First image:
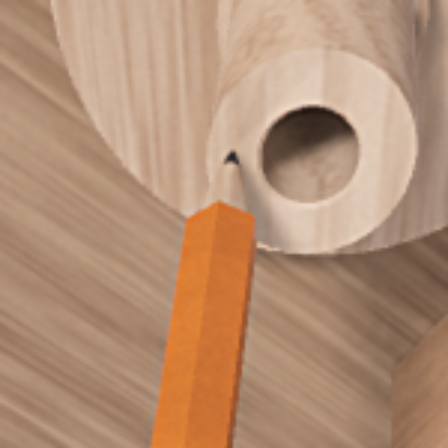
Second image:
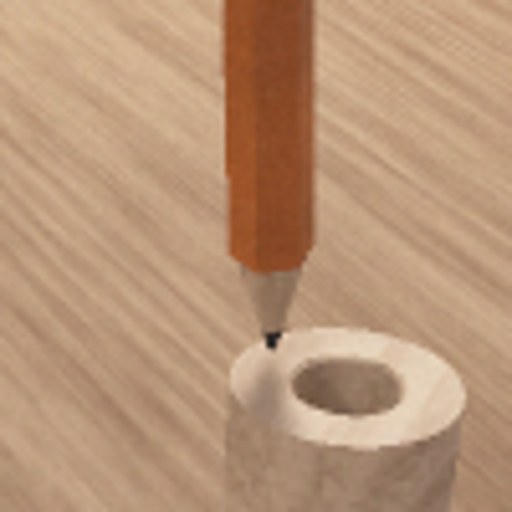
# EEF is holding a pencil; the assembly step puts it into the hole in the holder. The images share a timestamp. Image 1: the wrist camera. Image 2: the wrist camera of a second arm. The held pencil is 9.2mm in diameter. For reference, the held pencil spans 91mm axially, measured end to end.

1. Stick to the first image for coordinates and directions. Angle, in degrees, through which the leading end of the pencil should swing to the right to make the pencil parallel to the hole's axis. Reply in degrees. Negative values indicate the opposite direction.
0
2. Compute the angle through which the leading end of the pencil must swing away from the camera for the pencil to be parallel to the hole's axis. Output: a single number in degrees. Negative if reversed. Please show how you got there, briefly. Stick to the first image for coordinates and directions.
If it were straight, the pencil would be seen about 29° from end-on
It's seen about 39° from end-on
Its rear end leans 39 - 29 = 10° further from the camera, so its leading end points nearer to the camera
So: 10
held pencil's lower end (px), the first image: (232, 153)
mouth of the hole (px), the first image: (309, 158)
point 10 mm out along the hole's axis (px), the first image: (306, 204)
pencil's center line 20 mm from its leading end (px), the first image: (216, 274)
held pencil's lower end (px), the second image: (272, 349)
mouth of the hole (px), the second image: (347, 384)
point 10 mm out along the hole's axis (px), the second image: (356, 303)
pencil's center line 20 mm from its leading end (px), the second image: (270, 198)
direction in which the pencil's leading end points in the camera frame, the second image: [-0.01, 0.79, 0.62]
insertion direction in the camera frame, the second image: [-0.09, 0.87, 0.48]
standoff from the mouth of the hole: 1.2 mm
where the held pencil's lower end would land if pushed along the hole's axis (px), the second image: (271, 358)
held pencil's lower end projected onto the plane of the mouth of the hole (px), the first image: (233, 148)
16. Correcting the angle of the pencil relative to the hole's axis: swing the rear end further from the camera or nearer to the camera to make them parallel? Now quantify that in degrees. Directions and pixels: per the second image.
further, 10°
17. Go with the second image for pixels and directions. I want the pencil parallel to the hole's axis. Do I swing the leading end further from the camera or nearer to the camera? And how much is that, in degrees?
nearer, 10°
